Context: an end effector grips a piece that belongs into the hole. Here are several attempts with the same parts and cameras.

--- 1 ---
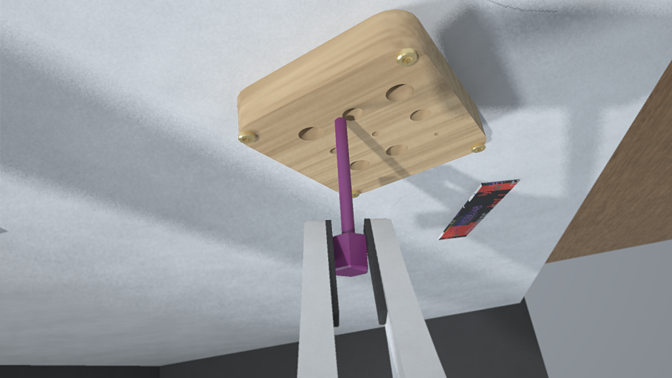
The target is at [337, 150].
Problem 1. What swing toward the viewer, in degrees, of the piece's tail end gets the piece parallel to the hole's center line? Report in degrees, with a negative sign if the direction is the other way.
-3

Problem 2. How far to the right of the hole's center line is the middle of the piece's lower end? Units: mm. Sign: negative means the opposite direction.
3.2

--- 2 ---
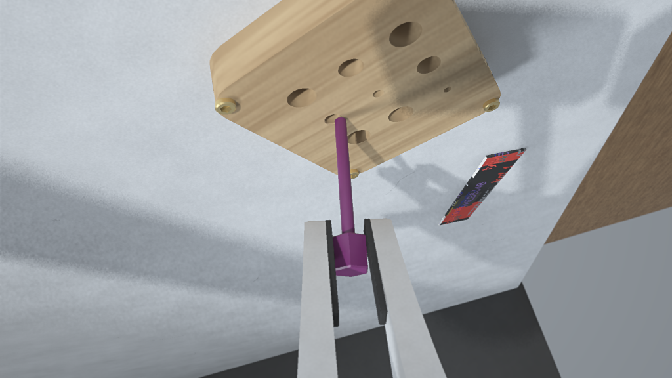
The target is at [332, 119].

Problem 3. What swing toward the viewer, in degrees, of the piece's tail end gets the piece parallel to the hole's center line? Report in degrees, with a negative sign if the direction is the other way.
-3

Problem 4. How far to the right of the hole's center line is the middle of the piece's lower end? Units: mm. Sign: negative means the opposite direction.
2.7

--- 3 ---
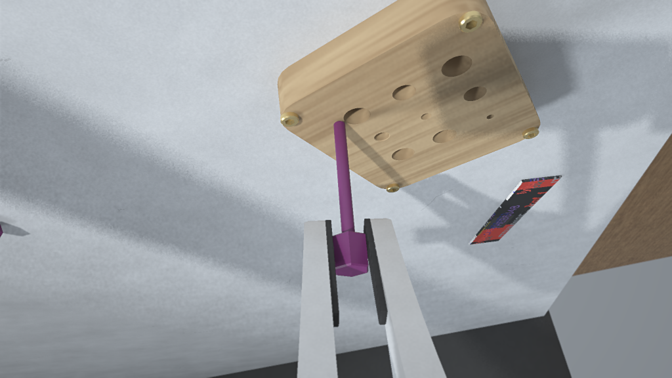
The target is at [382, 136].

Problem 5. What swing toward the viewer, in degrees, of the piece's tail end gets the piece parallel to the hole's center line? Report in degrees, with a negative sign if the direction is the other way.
-4

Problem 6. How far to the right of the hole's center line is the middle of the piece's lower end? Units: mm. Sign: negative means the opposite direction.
-15.4

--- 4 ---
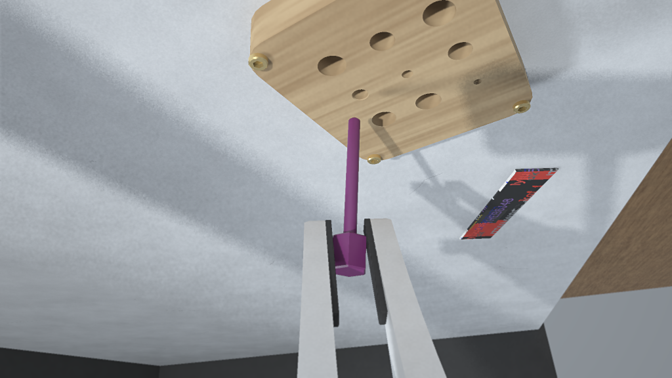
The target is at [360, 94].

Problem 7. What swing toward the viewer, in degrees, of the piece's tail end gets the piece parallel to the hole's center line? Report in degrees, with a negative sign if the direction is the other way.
-1

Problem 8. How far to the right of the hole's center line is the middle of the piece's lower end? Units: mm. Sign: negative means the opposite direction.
-3.1

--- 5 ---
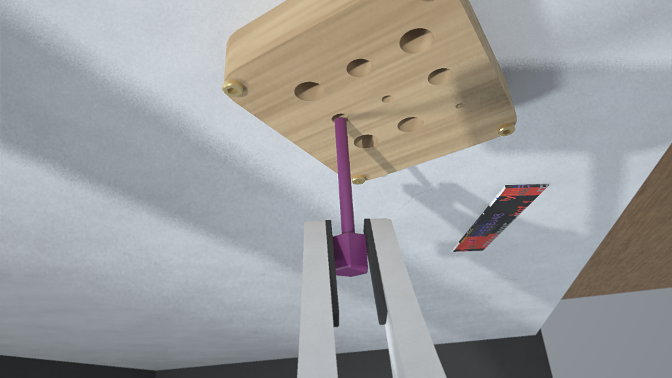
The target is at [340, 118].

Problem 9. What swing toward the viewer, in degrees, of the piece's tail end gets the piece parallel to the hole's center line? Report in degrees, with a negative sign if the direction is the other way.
0

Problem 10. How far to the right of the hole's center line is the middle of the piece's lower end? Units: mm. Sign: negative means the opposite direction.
0.0

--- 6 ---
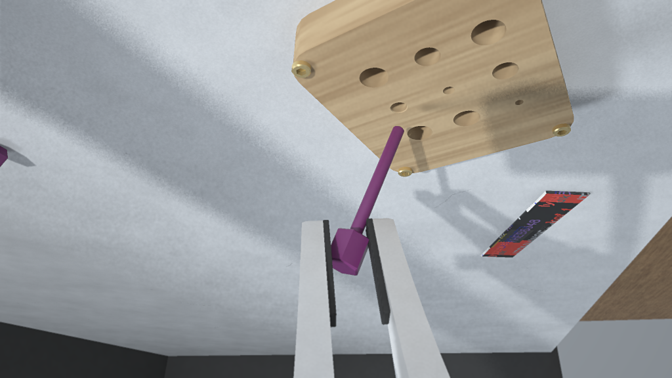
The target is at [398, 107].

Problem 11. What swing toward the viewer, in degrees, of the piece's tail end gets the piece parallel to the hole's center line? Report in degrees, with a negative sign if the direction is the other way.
-5

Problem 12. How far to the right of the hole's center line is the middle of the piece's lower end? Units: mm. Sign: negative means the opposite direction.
-0.2

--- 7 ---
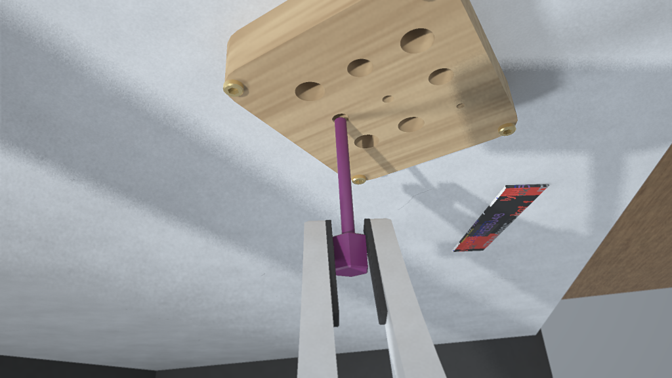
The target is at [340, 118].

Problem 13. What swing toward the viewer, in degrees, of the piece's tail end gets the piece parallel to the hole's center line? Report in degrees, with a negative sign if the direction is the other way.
0

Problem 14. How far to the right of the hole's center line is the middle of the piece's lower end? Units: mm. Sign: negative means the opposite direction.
-0.2

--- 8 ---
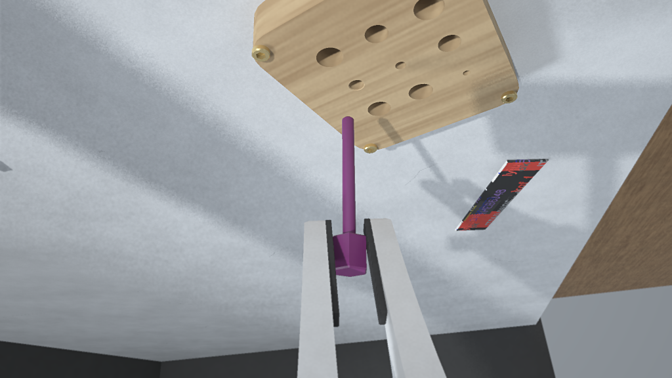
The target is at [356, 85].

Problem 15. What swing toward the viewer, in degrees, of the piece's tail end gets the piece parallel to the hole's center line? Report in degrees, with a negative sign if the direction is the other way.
0

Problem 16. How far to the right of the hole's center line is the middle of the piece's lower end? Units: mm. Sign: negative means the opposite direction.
-4.5
